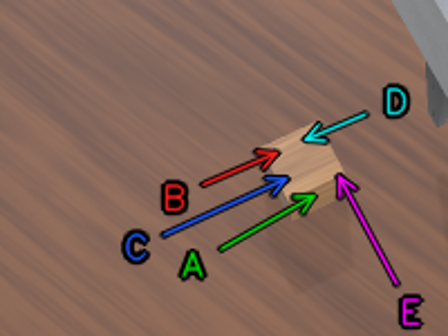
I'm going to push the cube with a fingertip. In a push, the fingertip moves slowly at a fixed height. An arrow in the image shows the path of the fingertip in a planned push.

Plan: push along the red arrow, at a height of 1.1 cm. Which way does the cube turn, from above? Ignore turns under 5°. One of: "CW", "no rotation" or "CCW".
CW
